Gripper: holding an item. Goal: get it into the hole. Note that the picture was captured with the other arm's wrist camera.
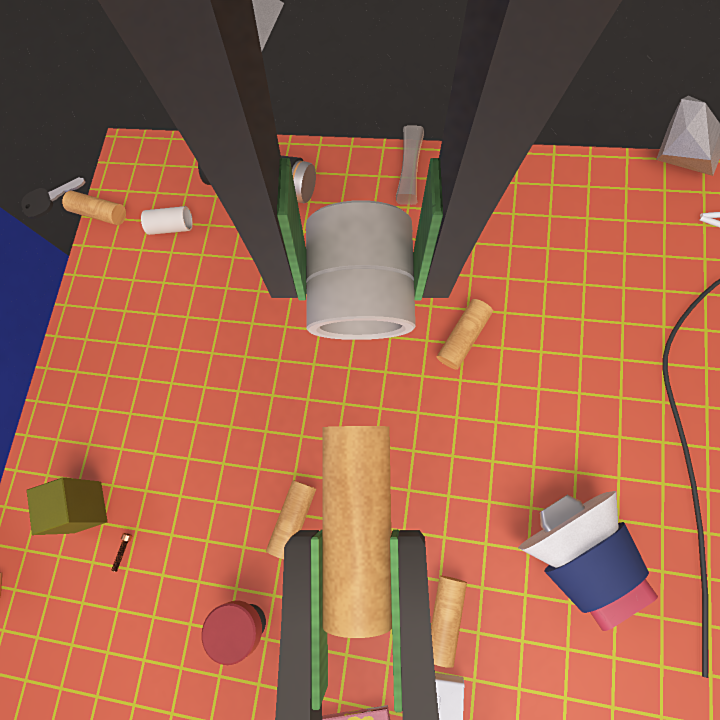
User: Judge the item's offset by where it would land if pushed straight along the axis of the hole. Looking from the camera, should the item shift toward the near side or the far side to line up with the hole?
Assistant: Near side

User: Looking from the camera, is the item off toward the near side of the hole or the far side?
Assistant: Far side

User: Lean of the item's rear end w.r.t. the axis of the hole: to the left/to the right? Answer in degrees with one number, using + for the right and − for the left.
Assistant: 0

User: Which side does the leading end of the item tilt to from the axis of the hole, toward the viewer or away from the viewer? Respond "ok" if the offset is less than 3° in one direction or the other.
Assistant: ok

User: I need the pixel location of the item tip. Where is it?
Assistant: (356, 427)

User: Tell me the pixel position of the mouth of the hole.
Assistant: (361, 330)

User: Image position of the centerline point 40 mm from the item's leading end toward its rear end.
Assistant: (357, 610)

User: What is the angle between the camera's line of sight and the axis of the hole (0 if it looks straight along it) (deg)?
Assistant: 79°

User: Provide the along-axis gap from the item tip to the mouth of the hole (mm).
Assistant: 21.1 mm

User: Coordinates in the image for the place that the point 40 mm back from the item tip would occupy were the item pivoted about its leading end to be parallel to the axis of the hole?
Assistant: (359, 610)

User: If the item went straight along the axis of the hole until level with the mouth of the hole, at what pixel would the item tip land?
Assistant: (354, 336)
